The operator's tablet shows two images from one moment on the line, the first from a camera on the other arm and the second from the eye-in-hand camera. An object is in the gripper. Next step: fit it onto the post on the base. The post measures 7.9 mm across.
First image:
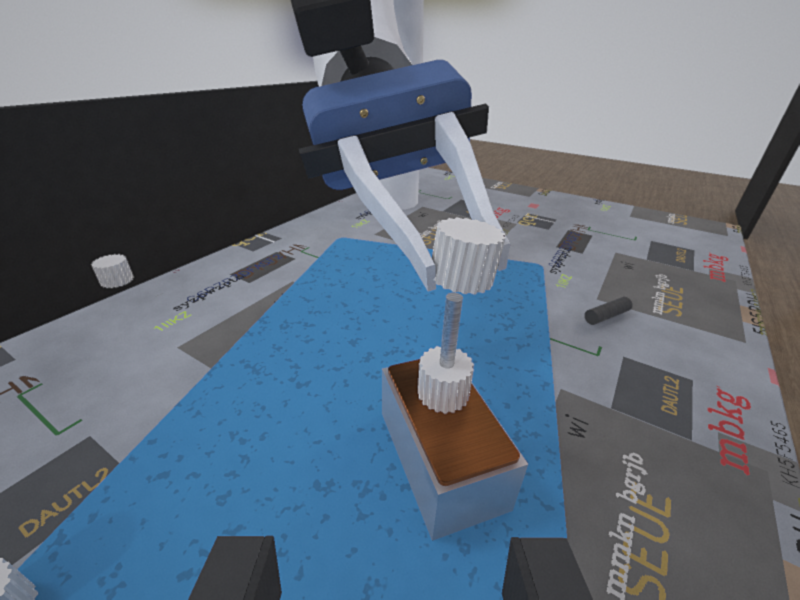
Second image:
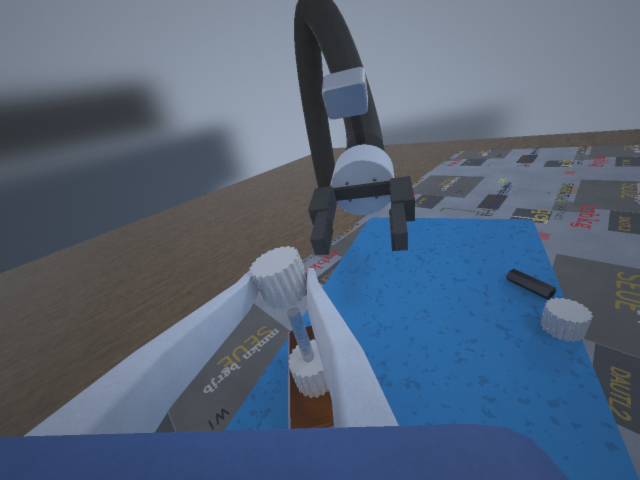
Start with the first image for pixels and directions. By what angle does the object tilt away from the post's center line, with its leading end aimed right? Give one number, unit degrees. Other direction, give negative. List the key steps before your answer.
Leading end at (460, 277)
20 mm back along its center line: (470, 236)
If it were straight, that would be at (465, 236)
The difference has a component of 4.2 px right
At about 2.41 px/mm, that's 4.2 / 2.41 = 1.7 mm
Its rear end leans asin(1.7 / 20) = 5° that way, so its leading end points left
Final answer: -5

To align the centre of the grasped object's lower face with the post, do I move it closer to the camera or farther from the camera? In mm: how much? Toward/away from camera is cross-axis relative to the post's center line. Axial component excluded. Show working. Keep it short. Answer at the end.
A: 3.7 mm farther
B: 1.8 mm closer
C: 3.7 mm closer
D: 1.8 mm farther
The first image: leading end at (460, 277), post at (454, 297)
The second image: leading end at (288, 291), post at (293, 311)
Let g be the gap along the axis, d the offset away from the first image's camera, and s the offset to the right in the first image
s ≈ 1.8 mm
In the first image it looks 9.0 mm out along the axis: 0.85 g + 0.53 d = 9.0
In the second image it looks 12.3 mm out along the axis: 0.75 g - 0.49 d + 0.44 s = 12.3
Solving: g = 12.9 mm, d = -3.7 mm
Final answer: A
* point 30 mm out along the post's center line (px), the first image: (461, 238)
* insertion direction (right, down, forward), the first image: [-0.02, 0.84, 0.55]
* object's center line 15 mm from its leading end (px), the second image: (278, 271)
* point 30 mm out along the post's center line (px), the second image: (279, 271)
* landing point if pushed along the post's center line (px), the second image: (293, 307)
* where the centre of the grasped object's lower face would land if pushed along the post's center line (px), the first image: (457, 301)

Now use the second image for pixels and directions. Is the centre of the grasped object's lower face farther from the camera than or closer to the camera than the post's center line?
farther
